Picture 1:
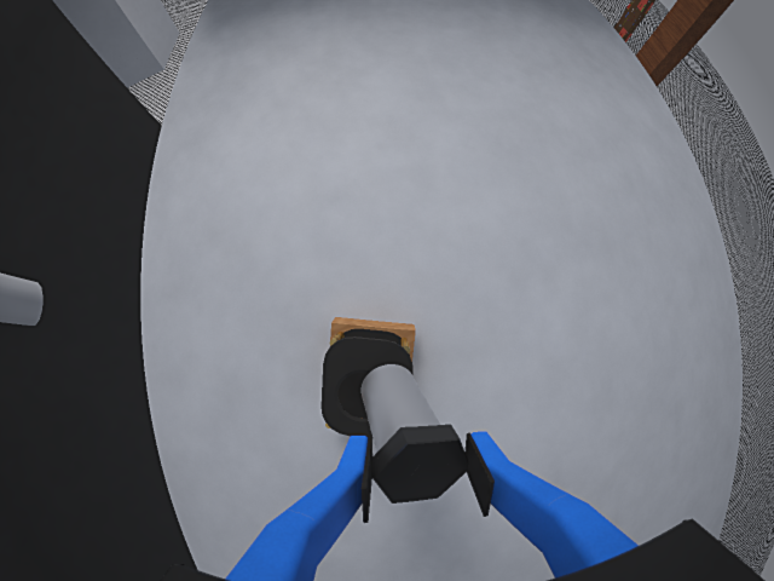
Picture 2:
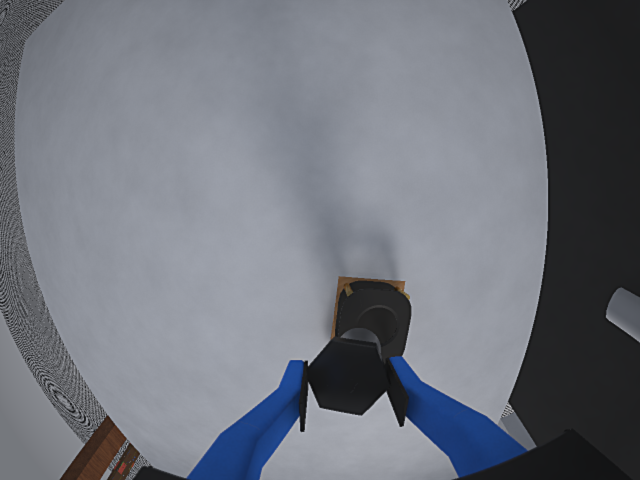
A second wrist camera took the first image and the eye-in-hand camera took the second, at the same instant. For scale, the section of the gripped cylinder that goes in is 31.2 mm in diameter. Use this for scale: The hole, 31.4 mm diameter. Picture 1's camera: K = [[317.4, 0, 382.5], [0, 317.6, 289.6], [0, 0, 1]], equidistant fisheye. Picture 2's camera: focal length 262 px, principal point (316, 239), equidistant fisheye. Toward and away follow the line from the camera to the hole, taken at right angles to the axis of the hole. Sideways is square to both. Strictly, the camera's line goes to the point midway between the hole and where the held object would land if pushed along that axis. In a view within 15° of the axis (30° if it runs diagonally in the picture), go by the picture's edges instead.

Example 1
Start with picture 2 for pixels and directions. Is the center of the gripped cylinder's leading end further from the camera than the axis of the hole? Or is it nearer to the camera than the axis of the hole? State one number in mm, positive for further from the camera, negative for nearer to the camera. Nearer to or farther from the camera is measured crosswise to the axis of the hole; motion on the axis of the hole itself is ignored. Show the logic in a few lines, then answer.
Picture 2: tip at (358, 348), hole at (377, 327)
Picture 1: tip at (388, 388), hole at (362, 396)
Let g be the gap along the axis, d the offset away from picture 2's camera, and s the offset to the right in picture 2
s ≈ -18.8 mm
In picture 2 it looks 7.3 mm out along the axis: 0.42 g + 0.9 d + 0.1 s = 7.3
In picture 1 it looks -7.8 mm out along the axis: 0.38 g - 0.75 d + 0.54 s = -7.8
Solving: g = 13.7 mm, d = 3.8 mm
Final answer: 3.8

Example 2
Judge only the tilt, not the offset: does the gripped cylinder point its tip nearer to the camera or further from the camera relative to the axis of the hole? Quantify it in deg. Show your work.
Tip at (358, 348)
50 mm back along its center line: (350, 369)
If it were straight, that would be at (370, 387)
The difference has a component of 21.5 px nearer to the camera
At about 1.49 px/mm, that's 21.5 / 1.49 = 14.4 mm
Its back end leans asin(14.4 / 50) = 17° that way, so its tip points further from the camera
Final answer: further, 17 degrees

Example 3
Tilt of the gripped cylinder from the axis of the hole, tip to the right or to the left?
right
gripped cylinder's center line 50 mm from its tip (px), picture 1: (412, 446)
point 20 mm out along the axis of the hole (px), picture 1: (359, 409)
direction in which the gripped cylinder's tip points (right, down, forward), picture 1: [-0.20, -0.26, 0.95]
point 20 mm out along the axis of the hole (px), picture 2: (383, 337)
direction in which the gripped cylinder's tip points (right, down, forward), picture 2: [0.24, 0.18, 0.95]
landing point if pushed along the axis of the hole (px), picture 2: (356, 340)
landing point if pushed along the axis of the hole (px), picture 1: (388, 380)

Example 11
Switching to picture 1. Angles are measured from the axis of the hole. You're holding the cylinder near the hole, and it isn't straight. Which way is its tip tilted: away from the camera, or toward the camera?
toward

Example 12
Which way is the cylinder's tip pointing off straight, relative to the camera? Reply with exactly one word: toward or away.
toward
